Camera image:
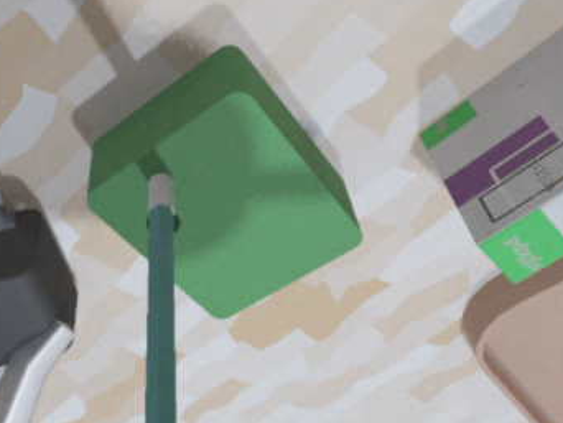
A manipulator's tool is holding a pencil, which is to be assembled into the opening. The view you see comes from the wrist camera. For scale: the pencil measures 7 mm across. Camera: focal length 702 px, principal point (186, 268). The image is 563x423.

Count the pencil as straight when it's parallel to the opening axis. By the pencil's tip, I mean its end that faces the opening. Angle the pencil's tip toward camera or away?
away
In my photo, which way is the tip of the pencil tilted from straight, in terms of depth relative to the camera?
Toward the camera
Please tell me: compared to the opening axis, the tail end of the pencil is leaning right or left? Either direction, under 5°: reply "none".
none
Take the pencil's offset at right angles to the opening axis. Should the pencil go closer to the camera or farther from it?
Farther
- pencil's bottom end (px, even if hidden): (161, 181)
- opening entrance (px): (163, 223)
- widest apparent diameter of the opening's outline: 35 px
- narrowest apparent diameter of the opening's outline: 27 px
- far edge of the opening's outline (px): (163, 236)
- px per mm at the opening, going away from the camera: 2.6
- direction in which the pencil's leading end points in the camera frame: [-0.02, -0.70, 0.71]
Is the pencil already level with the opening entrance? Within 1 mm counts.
yes
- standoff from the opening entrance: 0.2 mm
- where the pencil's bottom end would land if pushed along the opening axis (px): (161, 180)
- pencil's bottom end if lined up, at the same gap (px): (163, 224)
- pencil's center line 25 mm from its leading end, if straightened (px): (162, 238)
